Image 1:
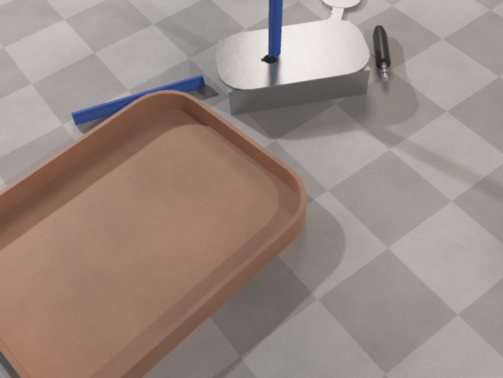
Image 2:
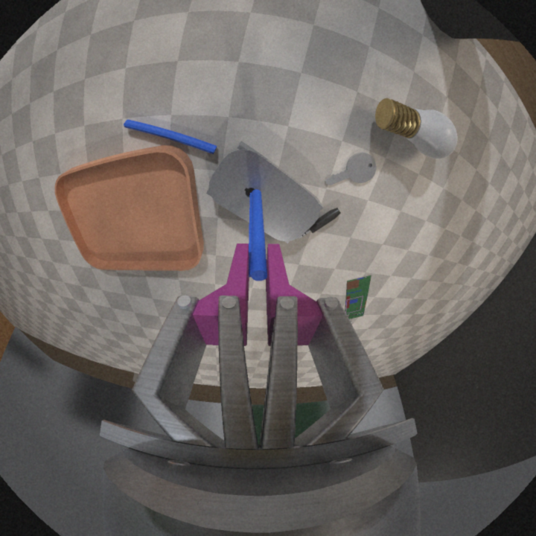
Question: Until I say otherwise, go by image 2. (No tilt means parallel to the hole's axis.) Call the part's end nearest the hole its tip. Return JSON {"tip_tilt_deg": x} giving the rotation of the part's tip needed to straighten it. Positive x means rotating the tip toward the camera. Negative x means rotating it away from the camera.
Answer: {"tip_tilt_deg": -3}
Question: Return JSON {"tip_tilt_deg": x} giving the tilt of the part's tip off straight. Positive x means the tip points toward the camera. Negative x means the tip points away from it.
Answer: {"tip_tilt_deg": 3}
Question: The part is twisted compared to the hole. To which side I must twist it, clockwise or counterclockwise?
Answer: Clockwise
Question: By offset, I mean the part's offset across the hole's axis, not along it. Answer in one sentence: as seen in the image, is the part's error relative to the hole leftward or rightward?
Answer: Its error is rightward.
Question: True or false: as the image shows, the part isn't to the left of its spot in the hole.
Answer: True
